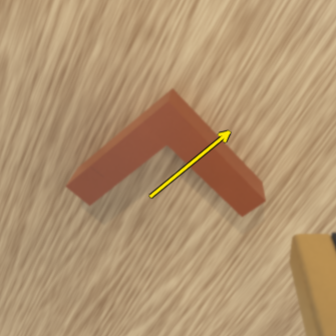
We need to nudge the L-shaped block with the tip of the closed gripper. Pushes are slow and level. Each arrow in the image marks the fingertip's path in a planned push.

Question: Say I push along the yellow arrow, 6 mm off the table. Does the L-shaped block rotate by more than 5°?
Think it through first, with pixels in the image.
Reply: The push goes from (151, 196) to (228, 132).
In the image, it goes mostly right.
The center of mass is at (170, 155).
The push's line passes below the center of mass.
Pushing right, below the center of mass, turns it counterclockwise.
Answer: Yes.
